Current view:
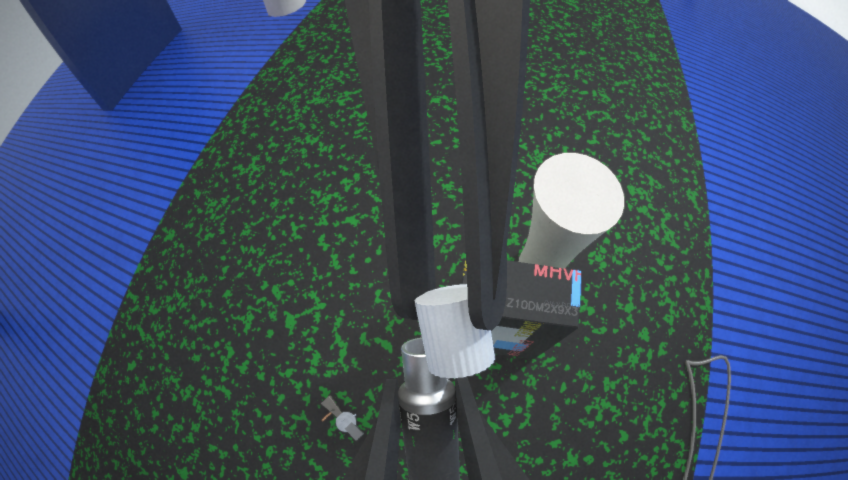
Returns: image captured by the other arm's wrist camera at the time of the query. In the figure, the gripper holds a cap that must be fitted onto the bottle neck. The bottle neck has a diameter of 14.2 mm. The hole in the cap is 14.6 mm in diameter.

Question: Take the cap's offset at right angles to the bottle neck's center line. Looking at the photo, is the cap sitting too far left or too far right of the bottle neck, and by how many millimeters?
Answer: Too far right, 11.4 mm
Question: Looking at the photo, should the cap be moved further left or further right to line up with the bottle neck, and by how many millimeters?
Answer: Further left, 11.4 mm
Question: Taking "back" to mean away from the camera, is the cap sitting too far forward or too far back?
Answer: too far forward
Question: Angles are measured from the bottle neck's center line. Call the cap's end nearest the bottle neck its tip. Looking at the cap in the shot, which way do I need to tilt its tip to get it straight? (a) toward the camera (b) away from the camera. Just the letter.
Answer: b
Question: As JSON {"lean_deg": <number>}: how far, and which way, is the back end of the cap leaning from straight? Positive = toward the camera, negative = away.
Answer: {"lean_deg": -4}
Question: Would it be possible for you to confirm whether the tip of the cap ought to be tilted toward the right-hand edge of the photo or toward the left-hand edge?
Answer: It ought to be tilted toward the left-hand edge.
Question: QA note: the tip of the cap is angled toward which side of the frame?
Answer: Right
